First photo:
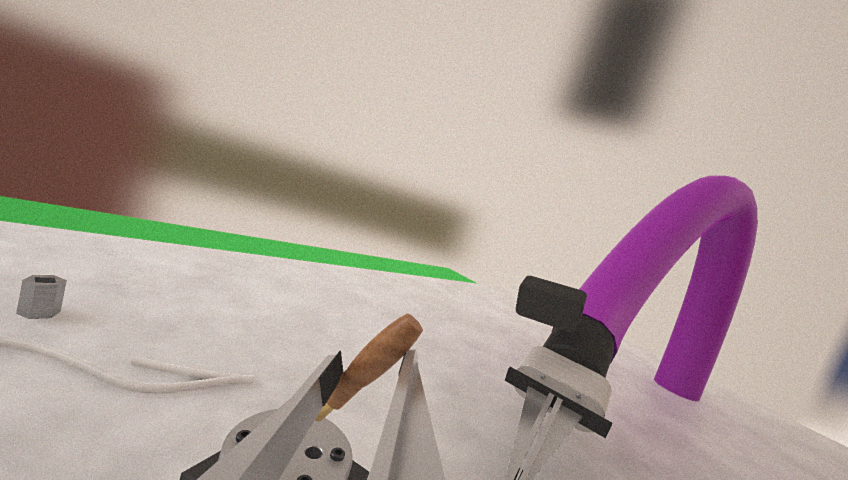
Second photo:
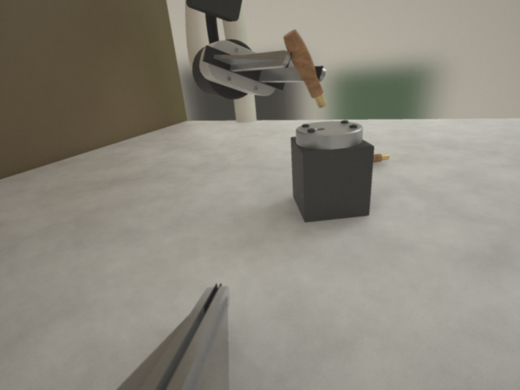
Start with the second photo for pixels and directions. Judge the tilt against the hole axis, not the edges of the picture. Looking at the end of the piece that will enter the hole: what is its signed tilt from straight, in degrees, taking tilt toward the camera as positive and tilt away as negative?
-17°

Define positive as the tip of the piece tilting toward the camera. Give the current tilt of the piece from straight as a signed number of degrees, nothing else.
-17

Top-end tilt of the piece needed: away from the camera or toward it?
The top end needs tilting 17° away from the camera.

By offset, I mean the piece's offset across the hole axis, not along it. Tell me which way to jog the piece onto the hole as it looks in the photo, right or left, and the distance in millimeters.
Left, 2.1 millimeters

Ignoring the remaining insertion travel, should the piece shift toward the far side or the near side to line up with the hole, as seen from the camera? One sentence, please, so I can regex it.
It should shift toward the near side.

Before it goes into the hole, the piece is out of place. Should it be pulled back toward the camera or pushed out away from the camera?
Pulled back

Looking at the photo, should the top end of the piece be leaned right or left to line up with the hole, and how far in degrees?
Right, 23°

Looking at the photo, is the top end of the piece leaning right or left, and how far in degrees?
Left, 23°

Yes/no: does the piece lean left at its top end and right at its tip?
yes
